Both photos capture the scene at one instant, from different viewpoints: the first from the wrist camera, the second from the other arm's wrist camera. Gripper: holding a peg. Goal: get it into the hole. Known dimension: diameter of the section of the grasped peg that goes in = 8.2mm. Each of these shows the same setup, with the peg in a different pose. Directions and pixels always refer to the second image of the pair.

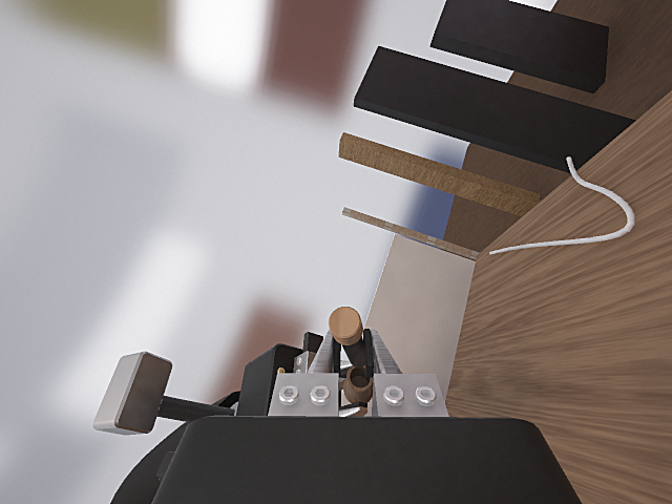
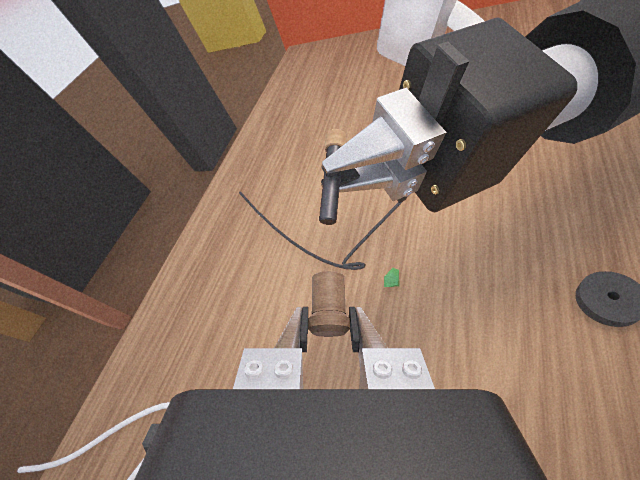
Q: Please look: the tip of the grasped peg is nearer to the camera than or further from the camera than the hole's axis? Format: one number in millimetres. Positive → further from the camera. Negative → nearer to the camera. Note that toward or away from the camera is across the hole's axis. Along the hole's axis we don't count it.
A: -1.6
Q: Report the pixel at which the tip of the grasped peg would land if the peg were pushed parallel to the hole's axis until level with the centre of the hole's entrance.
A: (328, 275)
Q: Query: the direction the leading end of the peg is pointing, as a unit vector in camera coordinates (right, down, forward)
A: [-0.10, 0.94, -0.32]

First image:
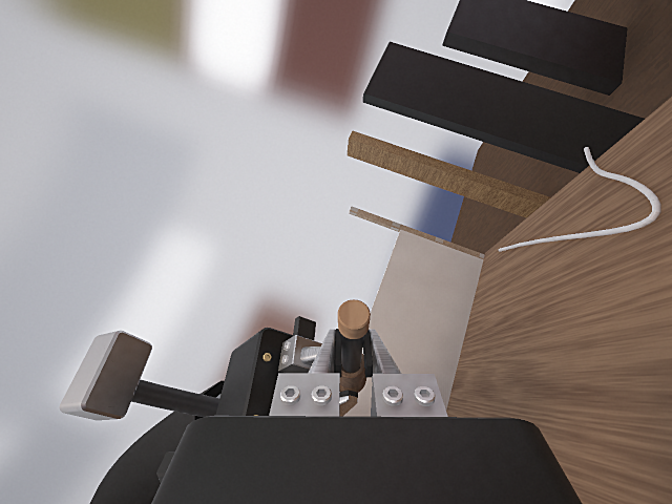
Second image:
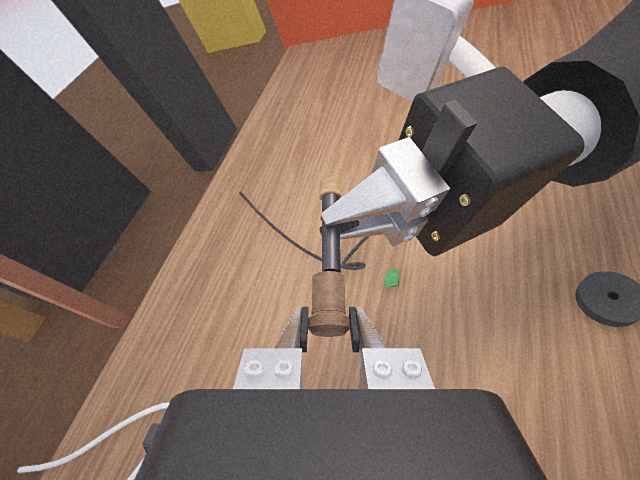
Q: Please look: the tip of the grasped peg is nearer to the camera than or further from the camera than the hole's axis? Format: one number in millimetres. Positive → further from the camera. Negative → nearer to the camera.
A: 0.6
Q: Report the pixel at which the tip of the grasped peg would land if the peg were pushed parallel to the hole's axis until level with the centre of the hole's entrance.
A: (331, 277)
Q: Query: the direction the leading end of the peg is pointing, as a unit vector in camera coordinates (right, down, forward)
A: [-0.01, 0.90, -0.44]

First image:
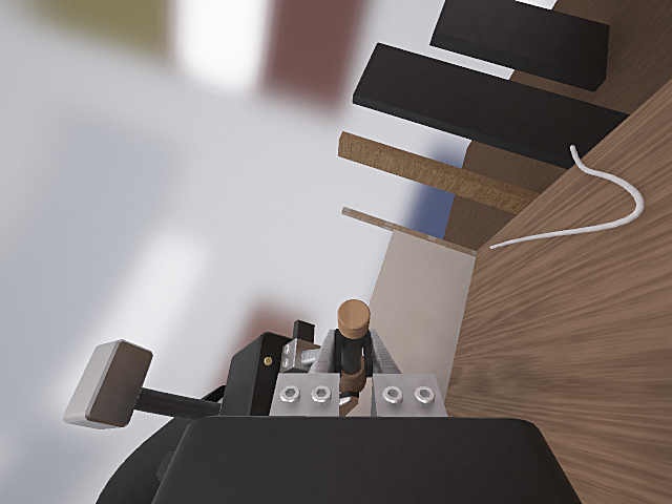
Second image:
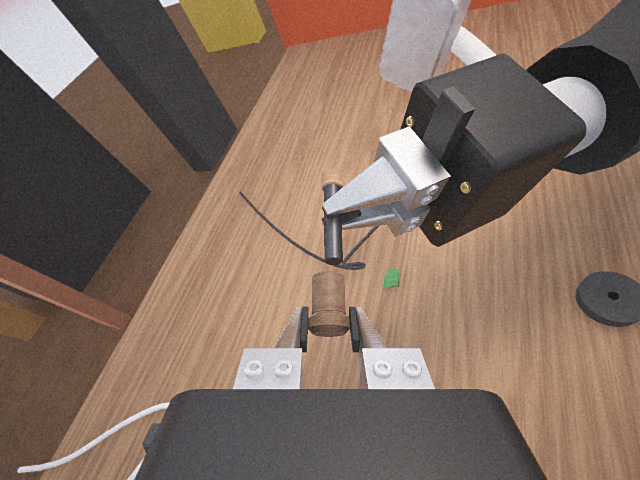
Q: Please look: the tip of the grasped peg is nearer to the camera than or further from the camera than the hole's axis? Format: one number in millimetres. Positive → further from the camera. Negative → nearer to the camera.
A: 0.3
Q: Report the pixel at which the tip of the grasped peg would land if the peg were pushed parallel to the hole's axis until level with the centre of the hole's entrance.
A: (334, 276)
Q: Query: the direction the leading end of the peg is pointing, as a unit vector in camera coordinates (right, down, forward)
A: [0.00, 0.90, -0.44]
